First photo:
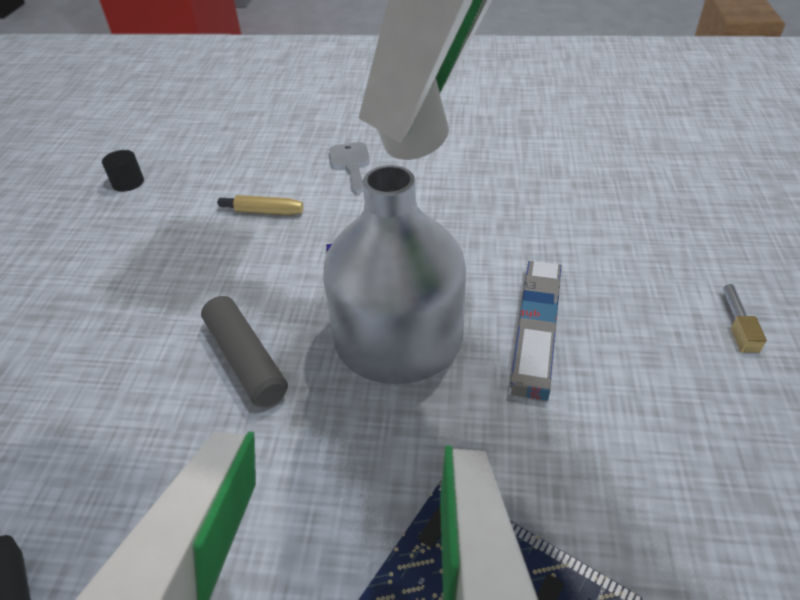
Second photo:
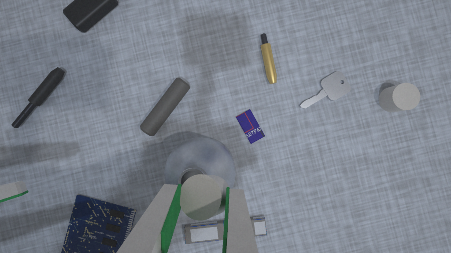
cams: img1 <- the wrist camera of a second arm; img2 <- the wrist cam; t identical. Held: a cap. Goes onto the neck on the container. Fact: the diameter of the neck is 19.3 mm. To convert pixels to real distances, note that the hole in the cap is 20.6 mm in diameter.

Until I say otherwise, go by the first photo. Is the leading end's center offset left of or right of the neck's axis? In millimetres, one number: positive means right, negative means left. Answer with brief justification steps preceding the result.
Leading end at (415, 136), neck at (388, 179)
Gap along the axis ≈ 10.8 mm
Pushed straight on, it lands at (416, 161)
Its miss has a component of 28.5 px right
Scale that way ≈ 2.71 px/mm
Offset = 28.5 / 2.71 = 10.5 mm
=> 10.5
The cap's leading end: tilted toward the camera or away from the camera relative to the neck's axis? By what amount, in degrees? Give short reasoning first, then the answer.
Leading end at (415, 136)
10 mm back along its center line: (408, 114)
If it were straight, that would be at (415, 110)
The difference has a component of 2.3 px toward the camera
At about 1.42 px/mm, that's 2.3 / 1.42 = 1.6 mm
Its back end leans asin(1.6 / 10) = 9° that way, so its leading end points away from the camera
=> away, 9 deg
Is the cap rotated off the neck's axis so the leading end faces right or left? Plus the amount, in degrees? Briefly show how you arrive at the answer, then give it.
Leading end at (415, 136)
10 mm back along its center line: (408, 114)
If it were straight, that would be at (415, 110)
The difference has a component of 6.7 px left
At about 2.85 px/mm, that's 6.7 / 2.85 = 2.4 mm
Its back end leans asin(2.4 / 10) = 14° that way, so its leading end points right
=> right, 14 deg
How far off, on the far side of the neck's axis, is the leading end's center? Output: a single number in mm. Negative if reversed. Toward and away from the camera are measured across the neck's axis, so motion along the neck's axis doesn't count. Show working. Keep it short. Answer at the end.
The first photo: leading end at (415, 136), neck at (388, 179)
The second photo: leading end at (211, 195), neck at (192, 182)
Let g be the gap along the axis, d the offset away from the first photo's camera, and s the offset to the right in the first photo
s ≈ 10.5 mm
In the first photo it looks 14.7 mm out along the axis: 0.83 g + 0.56 d - 0.02 s = 14.7
In the second photo it looks -1.3 mm out along the axis: 0.22 g - 0.84 d + 0.5 s = -1.3
Solving: g = 10.8 mm, d = 10.6 mm
=> 10.6
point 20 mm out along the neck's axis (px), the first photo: (385, 129)
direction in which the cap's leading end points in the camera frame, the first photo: [0.27, 0.55, 0.79]
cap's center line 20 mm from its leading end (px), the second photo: (201, 196)
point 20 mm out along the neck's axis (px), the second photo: (187, 188)
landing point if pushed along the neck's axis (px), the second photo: (213, 191)
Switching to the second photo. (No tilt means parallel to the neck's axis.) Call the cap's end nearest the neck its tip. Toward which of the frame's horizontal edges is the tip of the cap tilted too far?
Toward the bottom edge
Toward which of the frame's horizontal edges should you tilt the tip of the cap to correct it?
Toward the top edge
